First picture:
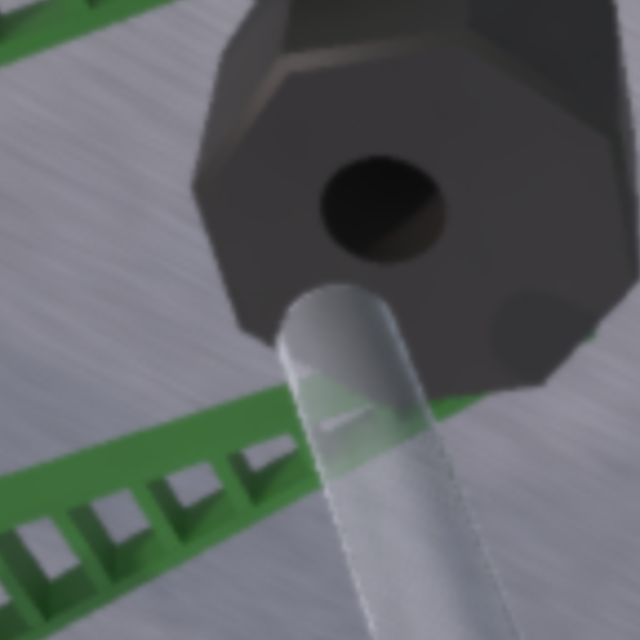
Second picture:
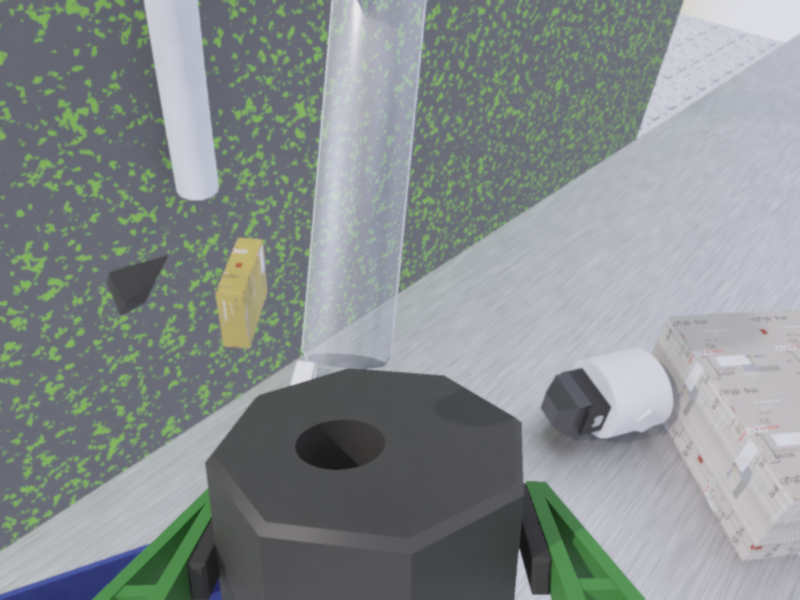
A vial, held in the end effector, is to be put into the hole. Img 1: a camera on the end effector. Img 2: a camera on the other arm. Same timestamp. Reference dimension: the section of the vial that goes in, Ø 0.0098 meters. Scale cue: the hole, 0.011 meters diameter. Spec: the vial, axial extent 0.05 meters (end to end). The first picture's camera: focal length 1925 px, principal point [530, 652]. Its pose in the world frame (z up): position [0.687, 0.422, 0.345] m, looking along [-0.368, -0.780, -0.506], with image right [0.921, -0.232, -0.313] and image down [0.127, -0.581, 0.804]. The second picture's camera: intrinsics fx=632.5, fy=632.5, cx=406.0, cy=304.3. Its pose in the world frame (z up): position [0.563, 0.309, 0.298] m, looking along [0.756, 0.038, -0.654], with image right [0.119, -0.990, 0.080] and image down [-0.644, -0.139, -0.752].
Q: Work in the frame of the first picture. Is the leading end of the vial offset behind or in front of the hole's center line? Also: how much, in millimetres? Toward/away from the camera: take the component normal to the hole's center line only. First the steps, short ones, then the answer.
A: The first picture: leading end at [334, 329], hole at [383, 211]
The second picture: leading end at [345, 360], hole at [340, 443]
Let g be the gap along the axis, d the offset away from the first picture's camera, and s the offset to the right in the first picture
s ≈ -3.0 mm
In the first picture it looks 10.0 mm out along the axis: 0.57 g + 0.82 d + 0.01 s = 10.0
In the second picture it looks 8.8 mm out along the axis: 0.84 g - 0.3 d + 0.45 s = 8.8
Solving: g = 13.2 mm, d = 3.1 mm
So: behind, 3.1 mm
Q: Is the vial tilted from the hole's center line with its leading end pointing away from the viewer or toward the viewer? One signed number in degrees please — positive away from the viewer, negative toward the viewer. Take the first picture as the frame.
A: 3
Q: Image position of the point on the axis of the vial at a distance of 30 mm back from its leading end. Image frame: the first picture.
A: [424, 573]
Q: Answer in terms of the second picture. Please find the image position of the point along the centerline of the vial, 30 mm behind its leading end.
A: [372, 80]
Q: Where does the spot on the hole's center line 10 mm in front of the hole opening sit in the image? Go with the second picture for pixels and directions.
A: [338, 369]
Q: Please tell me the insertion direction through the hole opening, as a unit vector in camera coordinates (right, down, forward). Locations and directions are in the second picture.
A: [-0.01, 0.94, 0.35]
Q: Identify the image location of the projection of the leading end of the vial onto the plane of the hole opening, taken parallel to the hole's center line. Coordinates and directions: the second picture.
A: [348, 462]
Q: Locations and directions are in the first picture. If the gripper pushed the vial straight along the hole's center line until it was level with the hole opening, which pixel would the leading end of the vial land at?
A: [345, 236]
